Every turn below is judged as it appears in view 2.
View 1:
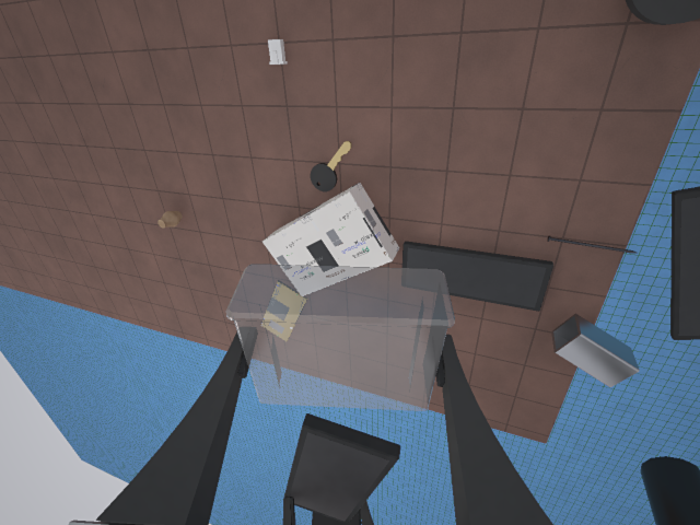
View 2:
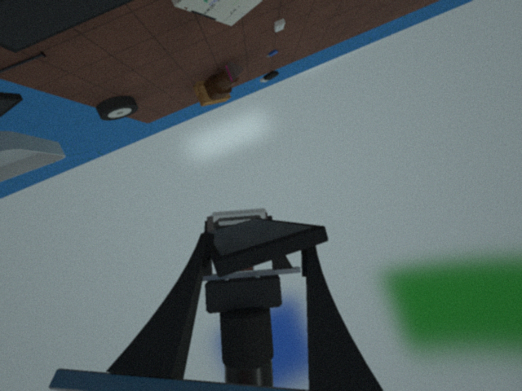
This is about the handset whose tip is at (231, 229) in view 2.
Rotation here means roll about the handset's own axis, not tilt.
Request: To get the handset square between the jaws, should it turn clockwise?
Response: yes
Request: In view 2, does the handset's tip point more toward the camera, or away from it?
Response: away
